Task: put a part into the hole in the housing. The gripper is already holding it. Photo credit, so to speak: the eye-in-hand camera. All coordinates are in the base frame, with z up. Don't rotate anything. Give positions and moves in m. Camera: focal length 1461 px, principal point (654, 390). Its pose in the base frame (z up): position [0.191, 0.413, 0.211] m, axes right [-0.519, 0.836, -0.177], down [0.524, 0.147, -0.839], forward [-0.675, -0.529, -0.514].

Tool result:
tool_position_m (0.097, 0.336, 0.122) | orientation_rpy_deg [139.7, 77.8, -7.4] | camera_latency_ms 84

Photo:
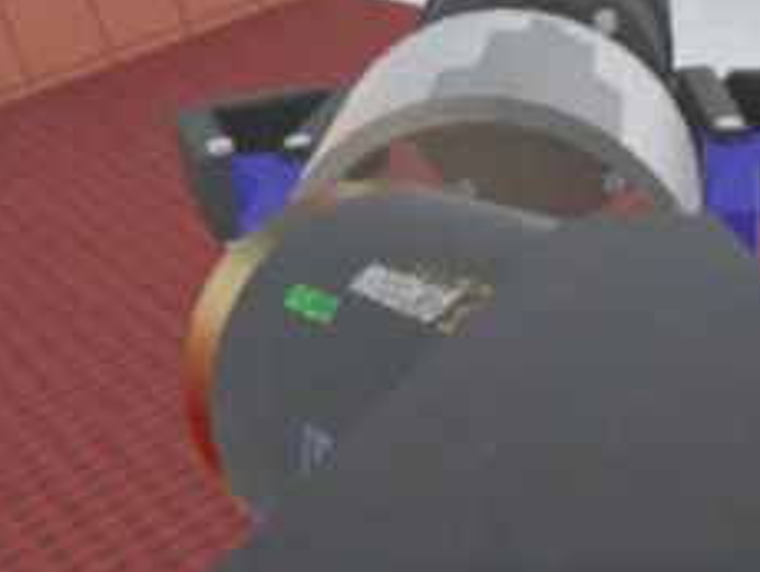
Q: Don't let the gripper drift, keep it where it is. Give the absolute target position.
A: (0.097, 0.336, 0.122)
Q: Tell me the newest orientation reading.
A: [139.7, 77.8, -7.4]
